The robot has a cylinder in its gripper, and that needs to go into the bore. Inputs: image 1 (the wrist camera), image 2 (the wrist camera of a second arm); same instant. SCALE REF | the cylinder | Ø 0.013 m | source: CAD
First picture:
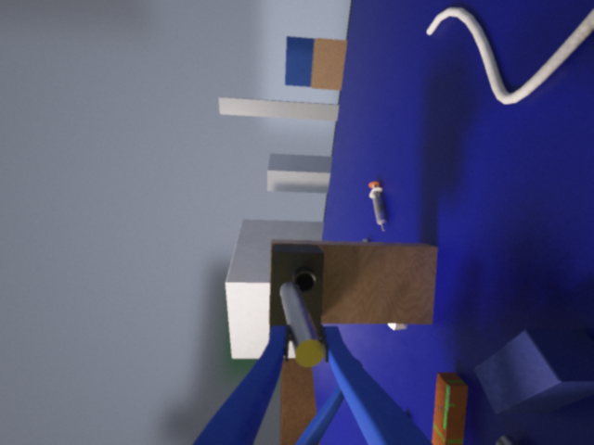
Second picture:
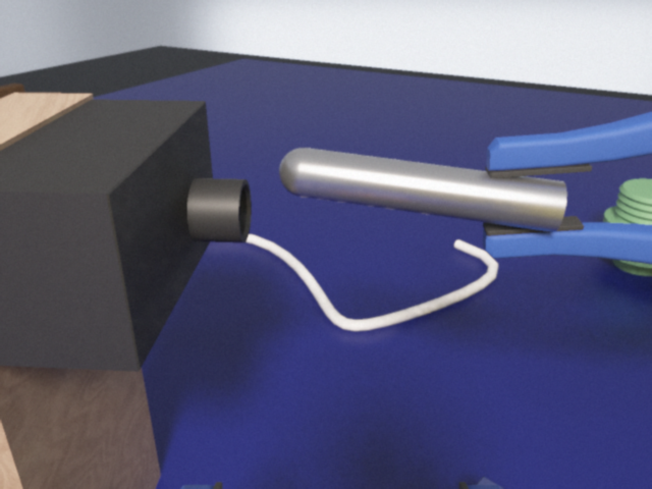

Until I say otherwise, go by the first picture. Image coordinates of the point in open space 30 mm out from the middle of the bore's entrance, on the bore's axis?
(310, 297)

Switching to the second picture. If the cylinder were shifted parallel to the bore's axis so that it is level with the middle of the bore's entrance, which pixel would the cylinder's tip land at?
(241, 168)

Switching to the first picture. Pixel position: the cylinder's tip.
(288, 287)

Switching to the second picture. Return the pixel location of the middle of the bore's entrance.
(245, 211)

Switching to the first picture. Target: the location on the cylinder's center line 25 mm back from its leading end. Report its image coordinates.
(293, 303)

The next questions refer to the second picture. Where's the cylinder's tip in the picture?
(280, 169)

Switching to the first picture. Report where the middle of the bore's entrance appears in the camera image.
(305, 282)

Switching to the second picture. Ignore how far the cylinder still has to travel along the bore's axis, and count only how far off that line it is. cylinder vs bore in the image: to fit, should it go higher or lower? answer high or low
low

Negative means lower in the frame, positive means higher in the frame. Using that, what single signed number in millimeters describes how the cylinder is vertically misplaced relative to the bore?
+11.6 mm

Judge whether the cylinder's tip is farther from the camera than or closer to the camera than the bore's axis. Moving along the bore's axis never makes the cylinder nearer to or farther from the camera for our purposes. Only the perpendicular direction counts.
closer

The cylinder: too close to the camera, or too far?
Too close

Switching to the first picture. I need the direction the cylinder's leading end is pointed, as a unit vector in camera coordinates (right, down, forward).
[-0.16, -0.14, 0.98]

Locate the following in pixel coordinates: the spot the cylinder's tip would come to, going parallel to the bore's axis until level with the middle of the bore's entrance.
(288, 283)

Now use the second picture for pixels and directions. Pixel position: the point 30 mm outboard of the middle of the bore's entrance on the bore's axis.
(352, 214)

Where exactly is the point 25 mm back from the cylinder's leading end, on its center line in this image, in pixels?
(372, 181)

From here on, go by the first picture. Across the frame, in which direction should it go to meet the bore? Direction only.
right

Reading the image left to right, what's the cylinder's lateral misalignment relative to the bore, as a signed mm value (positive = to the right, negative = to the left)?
-12.4 mm
